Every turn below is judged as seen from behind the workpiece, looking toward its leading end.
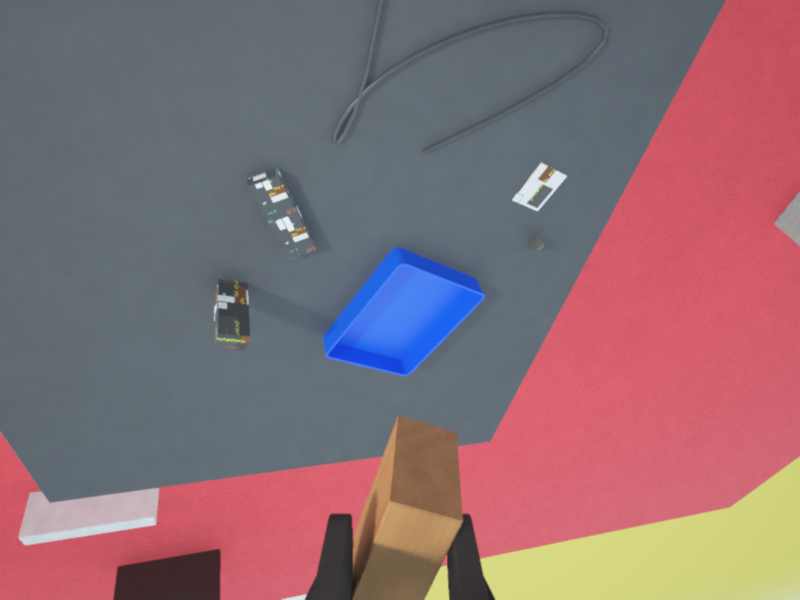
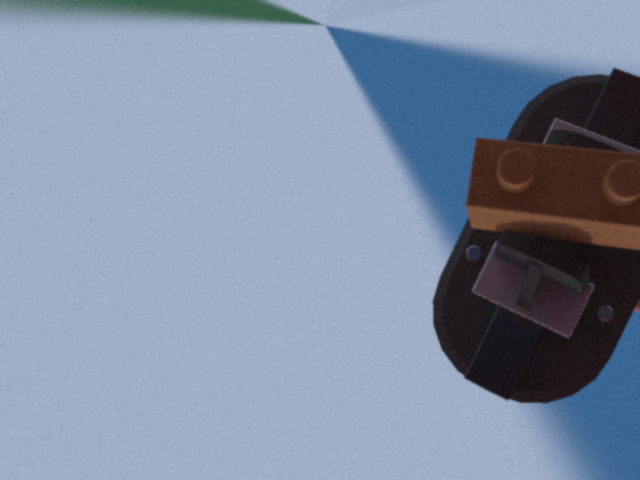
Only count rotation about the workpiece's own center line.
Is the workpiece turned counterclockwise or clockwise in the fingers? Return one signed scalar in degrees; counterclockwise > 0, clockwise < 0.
-17.1
